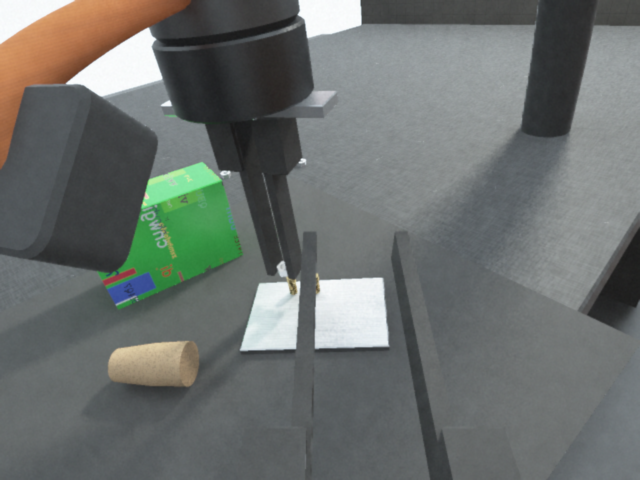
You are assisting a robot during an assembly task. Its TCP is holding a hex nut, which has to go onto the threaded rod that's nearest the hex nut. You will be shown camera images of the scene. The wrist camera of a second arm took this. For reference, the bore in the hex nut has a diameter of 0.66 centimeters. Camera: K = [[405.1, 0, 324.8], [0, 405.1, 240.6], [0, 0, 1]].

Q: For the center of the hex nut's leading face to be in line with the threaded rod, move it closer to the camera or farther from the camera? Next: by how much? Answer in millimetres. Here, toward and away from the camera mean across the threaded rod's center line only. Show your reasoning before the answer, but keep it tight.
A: Bottom at [286, 271], threaded rod at [290, 276]
Gap along the axis ≈ 6.3 mm
Pushed straight on, it lands at [287, 279]
Its miss has a component of 1.8 px closer to the camera
Scale that way ≈ 0.94 px/mm
Offset = 1.8 / 0.94 = 1.9 mm
Answer: 1.9 mm farther
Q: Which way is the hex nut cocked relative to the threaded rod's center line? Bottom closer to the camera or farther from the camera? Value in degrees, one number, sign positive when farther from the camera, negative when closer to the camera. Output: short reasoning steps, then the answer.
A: Bottom at [286, 271]
10 mm back along its center line: [283, 260]
If it were straight, that would be at [283, 259]
The difference has a component of 0.5 px closer to the camera
At about 0.92 px/mm, that's 0.5 / 0.92 = 0.5 mm
Its rear end leans asin(0.5 / 10) = 3° that way, so its bottom points farther from the camera
Answer: 3
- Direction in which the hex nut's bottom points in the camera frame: [0.13, 0.77, 0.62]
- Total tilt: 4°
